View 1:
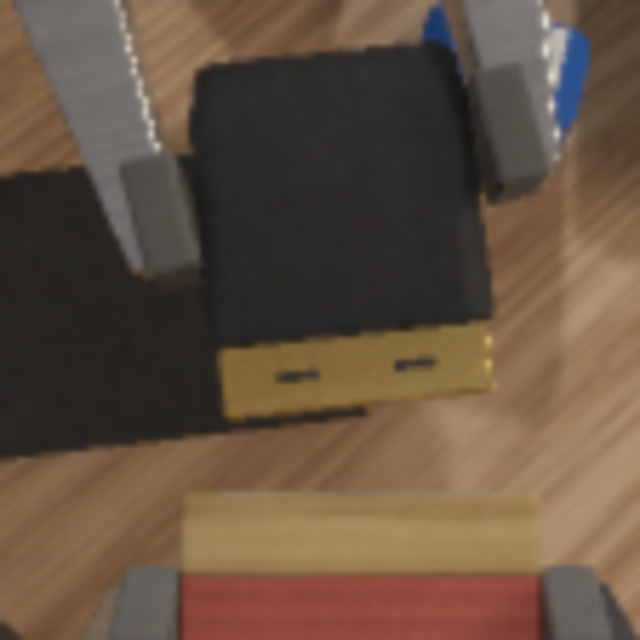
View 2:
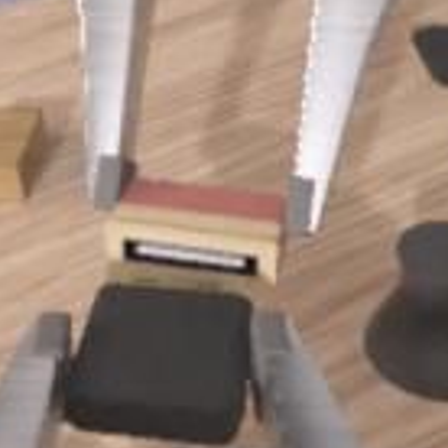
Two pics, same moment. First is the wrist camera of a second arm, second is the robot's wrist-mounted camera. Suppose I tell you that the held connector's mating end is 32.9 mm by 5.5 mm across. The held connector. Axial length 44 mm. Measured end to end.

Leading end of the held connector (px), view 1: (359, 404)
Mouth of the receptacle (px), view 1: (359, 493)
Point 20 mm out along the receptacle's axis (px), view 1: (359, 329)
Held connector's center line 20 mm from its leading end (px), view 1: (342, 245)
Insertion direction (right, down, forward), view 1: [0.00, 0.99, -0.15]
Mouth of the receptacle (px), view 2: (189, 258)
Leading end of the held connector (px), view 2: (178, 282)
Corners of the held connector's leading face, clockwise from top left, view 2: (109, 267), (250, 278), (249, 298), (110, 286)
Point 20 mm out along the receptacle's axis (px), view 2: (169, 306)
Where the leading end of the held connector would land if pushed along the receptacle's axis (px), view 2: (189, 257)
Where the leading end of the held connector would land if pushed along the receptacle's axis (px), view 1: (359, 493)
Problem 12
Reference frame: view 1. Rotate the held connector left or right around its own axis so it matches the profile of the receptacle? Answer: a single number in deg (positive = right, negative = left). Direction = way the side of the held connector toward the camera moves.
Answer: 0.0
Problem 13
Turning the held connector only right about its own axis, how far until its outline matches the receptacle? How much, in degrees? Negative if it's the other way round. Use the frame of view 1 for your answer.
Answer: 0.0
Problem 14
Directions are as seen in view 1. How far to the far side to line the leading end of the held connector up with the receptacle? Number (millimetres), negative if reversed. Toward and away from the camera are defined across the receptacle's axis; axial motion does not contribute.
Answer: 0
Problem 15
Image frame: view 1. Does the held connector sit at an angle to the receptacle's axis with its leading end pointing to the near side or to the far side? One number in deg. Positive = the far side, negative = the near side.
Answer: -1.3
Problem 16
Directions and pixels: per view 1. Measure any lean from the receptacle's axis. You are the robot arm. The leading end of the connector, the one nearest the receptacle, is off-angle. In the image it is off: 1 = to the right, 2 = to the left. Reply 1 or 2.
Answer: 1
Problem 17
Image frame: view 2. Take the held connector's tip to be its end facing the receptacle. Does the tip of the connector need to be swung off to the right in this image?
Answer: Yes.
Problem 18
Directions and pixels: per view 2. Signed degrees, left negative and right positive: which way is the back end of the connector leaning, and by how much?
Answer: +6.2°
